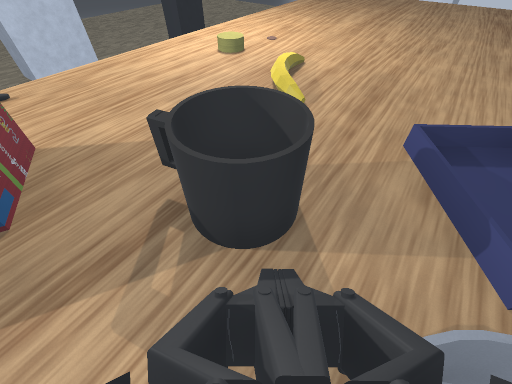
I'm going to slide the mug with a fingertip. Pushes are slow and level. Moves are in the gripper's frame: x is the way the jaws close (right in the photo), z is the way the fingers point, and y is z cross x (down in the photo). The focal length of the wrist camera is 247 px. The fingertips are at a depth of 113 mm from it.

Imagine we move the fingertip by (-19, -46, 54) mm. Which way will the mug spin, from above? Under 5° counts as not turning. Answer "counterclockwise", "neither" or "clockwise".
neither

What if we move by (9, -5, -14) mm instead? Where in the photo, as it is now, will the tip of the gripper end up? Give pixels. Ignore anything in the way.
(303, 298)

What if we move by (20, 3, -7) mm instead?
(325, 306)

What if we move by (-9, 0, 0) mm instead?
(257, 292)

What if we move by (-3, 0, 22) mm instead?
(268, 271)
